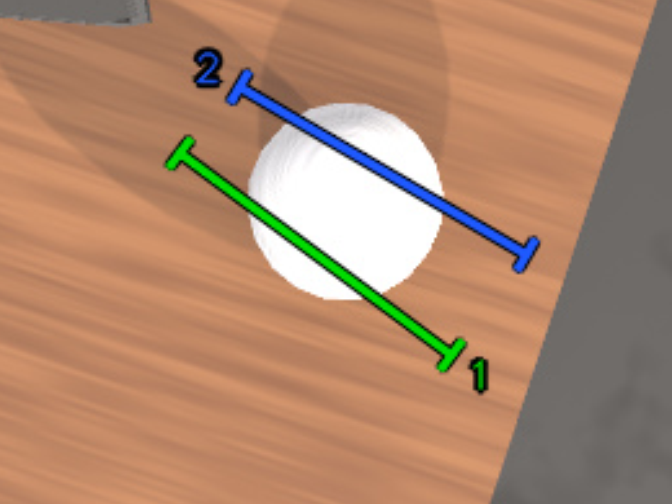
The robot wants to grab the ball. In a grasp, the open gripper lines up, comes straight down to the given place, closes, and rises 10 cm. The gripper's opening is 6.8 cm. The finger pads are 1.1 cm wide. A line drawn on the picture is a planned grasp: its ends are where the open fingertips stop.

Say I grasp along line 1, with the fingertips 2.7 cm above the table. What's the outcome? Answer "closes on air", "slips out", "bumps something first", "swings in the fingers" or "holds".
slips out
